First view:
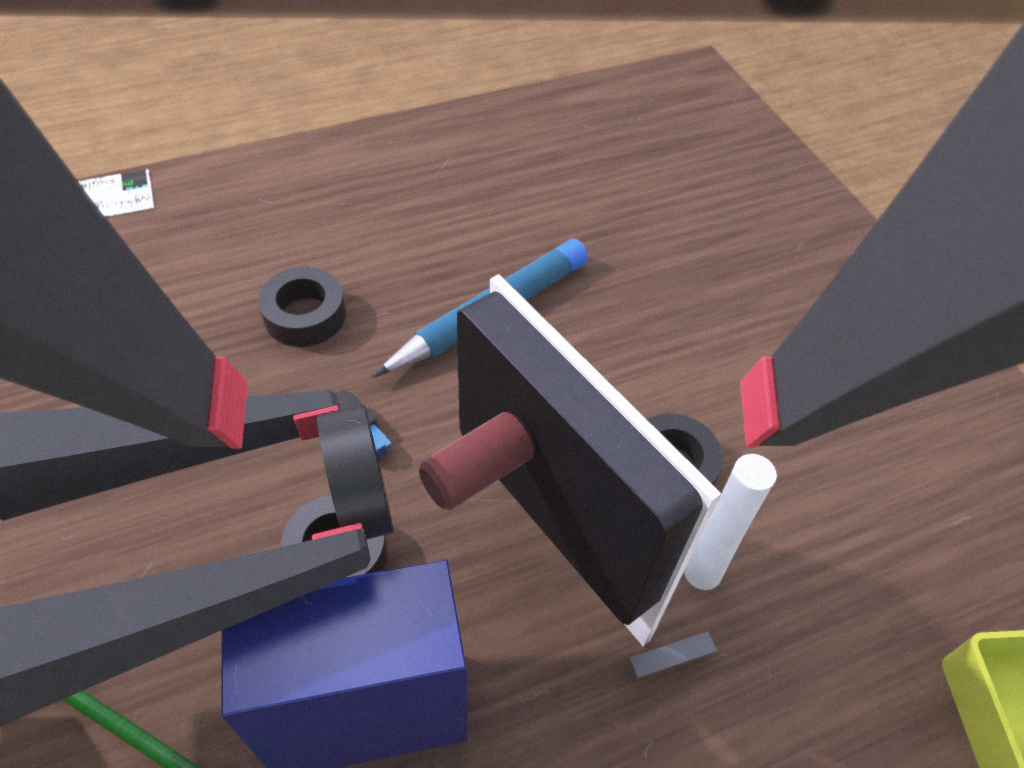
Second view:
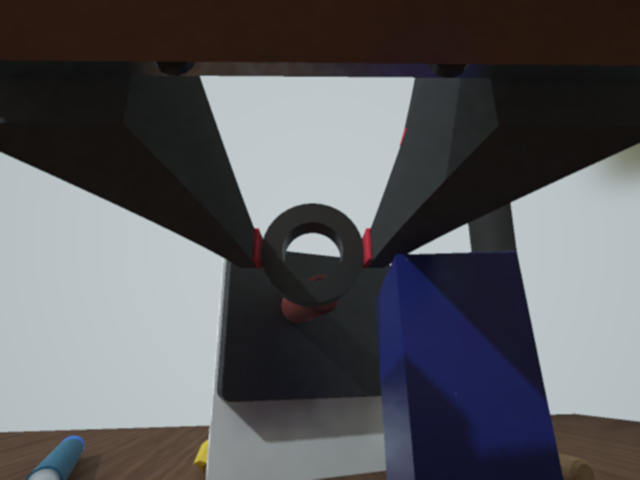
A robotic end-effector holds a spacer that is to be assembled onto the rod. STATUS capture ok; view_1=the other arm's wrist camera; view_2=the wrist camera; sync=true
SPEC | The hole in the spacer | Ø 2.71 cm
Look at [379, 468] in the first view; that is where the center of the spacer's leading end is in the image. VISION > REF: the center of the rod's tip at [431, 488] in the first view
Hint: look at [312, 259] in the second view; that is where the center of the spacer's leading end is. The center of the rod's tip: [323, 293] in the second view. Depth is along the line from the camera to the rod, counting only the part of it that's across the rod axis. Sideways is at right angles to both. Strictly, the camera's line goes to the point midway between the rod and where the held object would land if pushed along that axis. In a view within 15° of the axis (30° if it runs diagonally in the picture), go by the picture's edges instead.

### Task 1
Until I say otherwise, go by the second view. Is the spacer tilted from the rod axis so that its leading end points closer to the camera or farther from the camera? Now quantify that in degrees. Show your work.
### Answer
Leading end at [312, 259]
10 mm back along its center line: [312, 254]
If it were straight, that would be at [320, 253]
The difference has a component of 6.3 px closer to the camera
At about 1.92 px/mm, that's 6.3 / 1.92 = 3.3 mm
Its tail end leans asin(3.3 / 10) = 19° that way, so its leading end points farther from the camera
=> 19 deg farther
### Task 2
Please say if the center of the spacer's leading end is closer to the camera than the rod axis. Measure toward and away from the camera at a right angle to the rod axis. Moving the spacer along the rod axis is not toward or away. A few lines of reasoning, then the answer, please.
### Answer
The second view: leading end at [312, 259], rod at [323, 293]
The first view: leading end at [379, 468], rod at [431, 488]
Let g be the gap along the axis, d the offset away from the second view's camera, and s the offset downward in the second view
s ≈ -17.0 mm
In the second view it looks 2.7 mm out along the axis: 0.44 g + 0.89 d + 0.09 s = 2.7
In the first view it looks 11.8 mm out along the axis: 0.97 g - 0.21 d + 0.13 s = 11.8
Solving: g = 14.0 mm, d = -2.2 mm
=> yes
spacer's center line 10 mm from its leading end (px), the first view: [350, 475]
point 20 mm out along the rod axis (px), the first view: [384, 517]
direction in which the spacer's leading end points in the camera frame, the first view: [0.96, -0.22, 0.16]
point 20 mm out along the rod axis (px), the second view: [339, 285]
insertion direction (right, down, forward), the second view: [-0.38, 0.32, 0.87]
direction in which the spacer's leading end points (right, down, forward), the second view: [-0.02, 0.30, 0.95]
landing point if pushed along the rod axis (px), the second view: [302, 267]
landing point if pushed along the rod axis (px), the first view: [412, 448]
